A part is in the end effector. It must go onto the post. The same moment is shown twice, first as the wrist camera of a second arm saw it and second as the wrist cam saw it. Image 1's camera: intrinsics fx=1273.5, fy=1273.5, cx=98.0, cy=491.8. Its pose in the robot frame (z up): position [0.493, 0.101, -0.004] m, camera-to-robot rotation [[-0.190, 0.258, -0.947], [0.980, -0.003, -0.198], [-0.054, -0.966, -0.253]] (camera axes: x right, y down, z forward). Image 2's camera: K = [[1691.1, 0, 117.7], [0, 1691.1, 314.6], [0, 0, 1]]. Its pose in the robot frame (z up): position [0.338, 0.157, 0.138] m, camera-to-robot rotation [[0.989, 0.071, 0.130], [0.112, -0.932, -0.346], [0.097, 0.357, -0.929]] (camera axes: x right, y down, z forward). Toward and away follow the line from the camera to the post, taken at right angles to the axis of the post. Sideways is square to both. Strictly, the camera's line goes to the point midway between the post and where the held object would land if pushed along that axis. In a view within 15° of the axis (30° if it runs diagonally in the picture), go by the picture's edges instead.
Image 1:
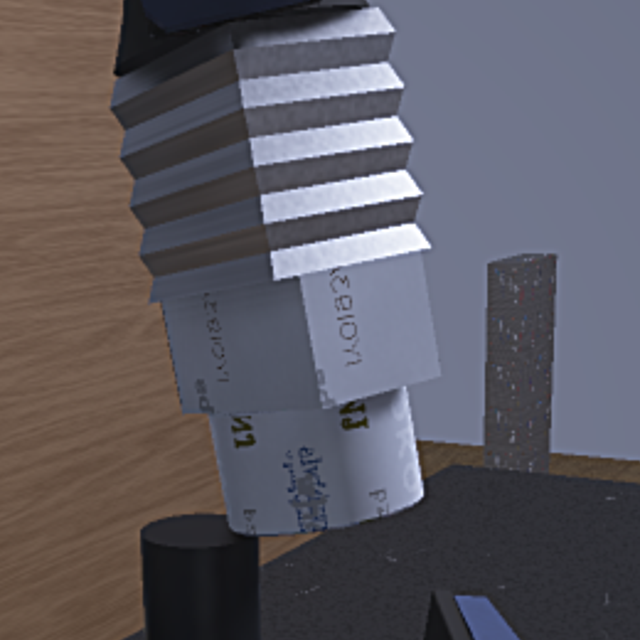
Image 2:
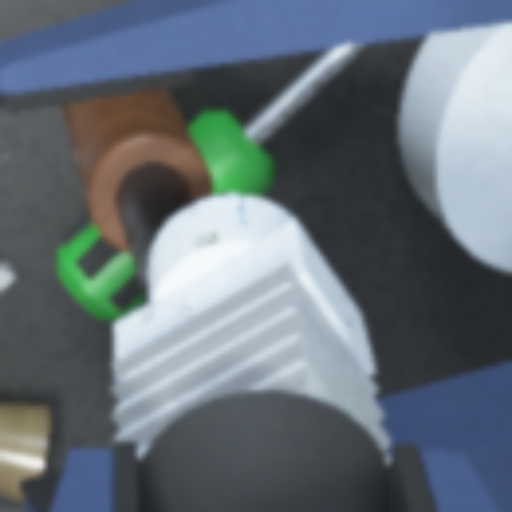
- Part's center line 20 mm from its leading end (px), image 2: [243, 363]
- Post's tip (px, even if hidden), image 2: [218, 363]
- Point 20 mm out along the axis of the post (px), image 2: [247, 437]
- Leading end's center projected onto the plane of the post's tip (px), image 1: [325, 528]
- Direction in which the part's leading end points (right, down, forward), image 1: [0.20, 0.97, 0.15]

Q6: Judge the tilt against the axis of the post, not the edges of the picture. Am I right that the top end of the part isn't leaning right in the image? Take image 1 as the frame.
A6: Yes

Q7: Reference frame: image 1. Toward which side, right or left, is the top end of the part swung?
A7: left
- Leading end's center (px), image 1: [325, 511]
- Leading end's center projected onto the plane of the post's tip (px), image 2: [228, 264]
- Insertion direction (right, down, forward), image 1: [0.05, 0.97, 0.25]
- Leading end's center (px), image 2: [231, 269]
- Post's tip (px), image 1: [199, 529]

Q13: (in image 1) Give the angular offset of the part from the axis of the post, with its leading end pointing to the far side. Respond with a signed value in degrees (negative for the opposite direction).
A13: -5

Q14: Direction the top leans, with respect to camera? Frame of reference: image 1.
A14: Away from the camera.

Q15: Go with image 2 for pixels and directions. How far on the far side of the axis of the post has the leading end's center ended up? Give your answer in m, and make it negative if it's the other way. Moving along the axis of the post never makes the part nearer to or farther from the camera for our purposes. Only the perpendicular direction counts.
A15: -0.0107

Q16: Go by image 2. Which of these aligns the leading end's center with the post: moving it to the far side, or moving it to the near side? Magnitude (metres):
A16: Far side, 0.0107 m

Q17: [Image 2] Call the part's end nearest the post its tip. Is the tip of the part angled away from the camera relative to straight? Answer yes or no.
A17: no

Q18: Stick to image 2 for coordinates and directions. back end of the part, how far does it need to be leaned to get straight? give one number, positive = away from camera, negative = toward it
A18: -6°
